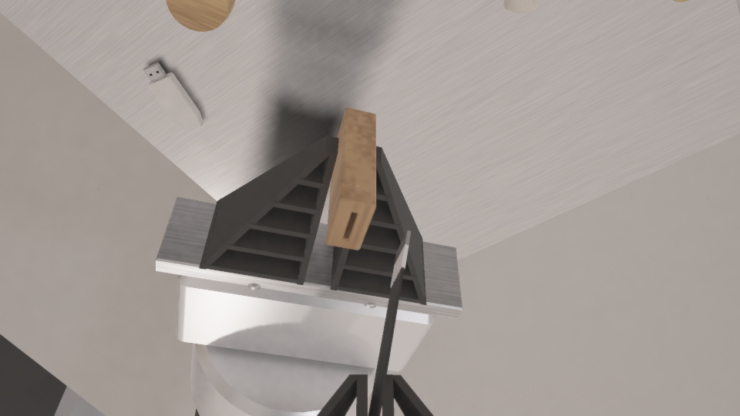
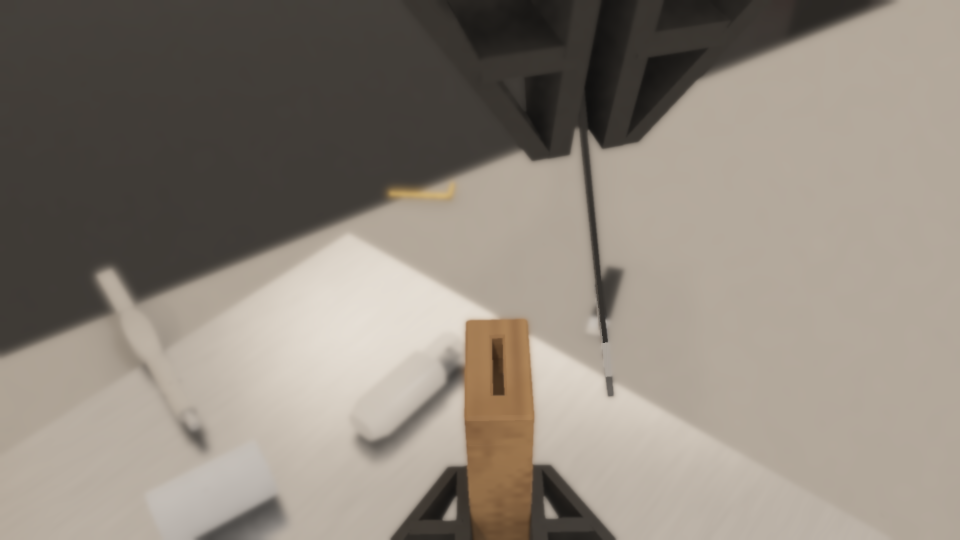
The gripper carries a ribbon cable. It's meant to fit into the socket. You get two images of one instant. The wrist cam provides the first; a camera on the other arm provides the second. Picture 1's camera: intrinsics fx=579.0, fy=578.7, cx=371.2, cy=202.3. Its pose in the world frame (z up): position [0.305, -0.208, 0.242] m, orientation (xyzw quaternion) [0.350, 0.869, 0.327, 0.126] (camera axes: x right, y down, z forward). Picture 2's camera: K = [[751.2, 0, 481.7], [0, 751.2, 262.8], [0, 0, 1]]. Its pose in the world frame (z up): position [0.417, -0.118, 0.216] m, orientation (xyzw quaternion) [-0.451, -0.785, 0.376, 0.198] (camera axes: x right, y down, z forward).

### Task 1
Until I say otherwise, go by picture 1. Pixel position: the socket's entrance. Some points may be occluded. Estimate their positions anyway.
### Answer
(350, 226)
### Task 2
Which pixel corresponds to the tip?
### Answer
(403, 241)
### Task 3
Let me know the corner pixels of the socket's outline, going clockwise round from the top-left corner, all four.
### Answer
(351, 213), (357, 214), (348, 239), (342, 238)
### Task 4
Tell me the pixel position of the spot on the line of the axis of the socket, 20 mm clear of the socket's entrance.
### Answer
(347, 304)
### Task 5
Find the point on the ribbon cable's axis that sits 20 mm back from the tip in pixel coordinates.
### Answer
(390, 318)
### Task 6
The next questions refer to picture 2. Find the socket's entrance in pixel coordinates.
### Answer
(497, 364)
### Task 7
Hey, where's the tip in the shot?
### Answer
(606, 367)
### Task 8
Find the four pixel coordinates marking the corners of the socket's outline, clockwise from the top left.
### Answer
(491, 336), (502, 336), (504, 393), (492, 393)
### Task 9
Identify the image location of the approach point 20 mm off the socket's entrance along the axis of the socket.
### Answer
(496, 233)
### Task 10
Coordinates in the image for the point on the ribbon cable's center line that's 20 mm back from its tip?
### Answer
(594, 245)
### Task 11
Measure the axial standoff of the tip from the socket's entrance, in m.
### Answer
0.0004
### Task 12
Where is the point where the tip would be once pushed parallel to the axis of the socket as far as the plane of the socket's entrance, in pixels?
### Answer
(606, 369)
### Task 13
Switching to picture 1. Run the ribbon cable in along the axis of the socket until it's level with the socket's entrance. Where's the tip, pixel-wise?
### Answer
(403, 240)
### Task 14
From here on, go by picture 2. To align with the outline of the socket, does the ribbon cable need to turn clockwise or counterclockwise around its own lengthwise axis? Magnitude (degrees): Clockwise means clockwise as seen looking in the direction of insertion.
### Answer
0.5 degrees counterclockwise
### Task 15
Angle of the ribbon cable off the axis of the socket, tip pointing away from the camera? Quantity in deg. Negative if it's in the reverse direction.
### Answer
4.3
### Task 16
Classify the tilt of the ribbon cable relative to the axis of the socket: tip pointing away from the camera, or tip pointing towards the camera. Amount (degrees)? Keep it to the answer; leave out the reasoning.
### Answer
4.3 degrees away
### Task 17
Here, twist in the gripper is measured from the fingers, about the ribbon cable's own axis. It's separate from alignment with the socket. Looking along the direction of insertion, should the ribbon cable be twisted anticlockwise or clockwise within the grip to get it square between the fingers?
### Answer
anticlockwise
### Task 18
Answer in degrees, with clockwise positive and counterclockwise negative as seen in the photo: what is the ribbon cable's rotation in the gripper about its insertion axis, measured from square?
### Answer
+15.3°
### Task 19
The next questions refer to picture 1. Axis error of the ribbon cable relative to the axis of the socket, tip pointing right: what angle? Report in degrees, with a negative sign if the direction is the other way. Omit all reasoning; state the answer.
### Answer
9.4
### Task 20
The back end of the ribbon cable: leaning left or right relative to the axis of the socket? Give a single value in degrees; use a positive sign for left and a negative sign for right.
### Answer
9.4
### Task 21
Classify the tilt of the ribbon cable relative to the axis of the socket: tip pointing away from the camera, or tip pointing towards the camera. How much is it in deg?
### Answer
0.7 degrees towards
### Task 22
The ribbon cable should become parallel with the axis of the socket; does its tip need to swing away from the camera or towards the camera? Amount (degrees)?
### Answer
0.7 degrees away
